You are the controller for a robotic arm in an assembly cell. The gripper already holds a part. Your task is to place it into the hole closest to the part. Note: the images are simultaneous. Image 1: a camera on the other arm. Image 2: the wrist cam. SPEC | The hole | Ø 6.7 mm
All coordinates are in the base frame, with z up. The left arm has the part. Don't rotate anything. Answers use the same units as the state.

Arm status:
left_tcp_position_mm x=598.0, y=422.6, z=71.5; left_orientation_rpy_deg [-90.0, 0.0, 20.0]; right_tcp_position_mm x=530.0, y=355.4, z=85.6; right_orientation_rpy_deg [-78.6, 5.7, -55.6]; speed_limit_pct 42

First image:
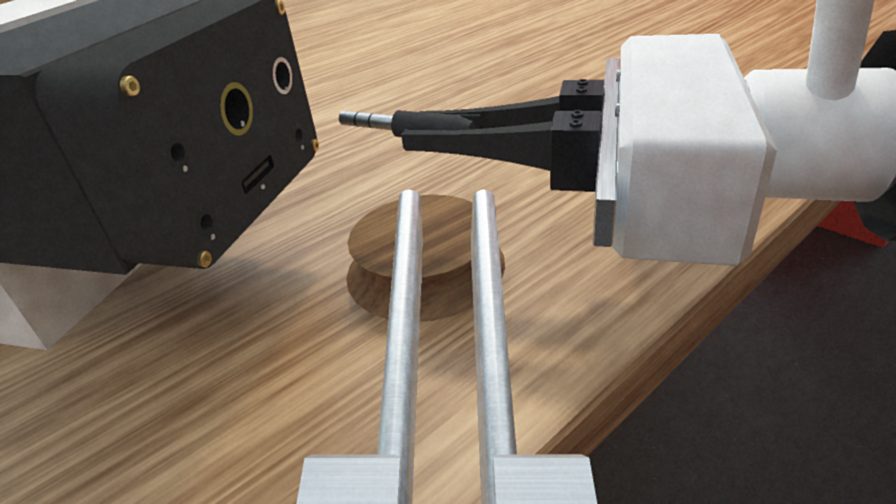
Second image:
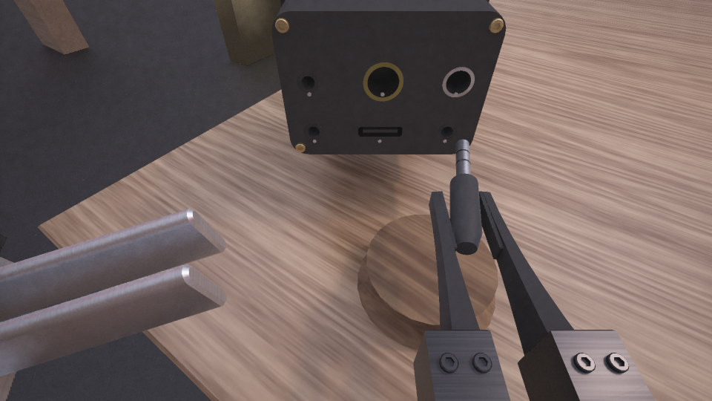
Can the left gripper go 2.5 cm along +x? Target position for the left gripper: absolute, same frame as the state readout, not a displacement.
x=623.0, y=422.6, z=71.5
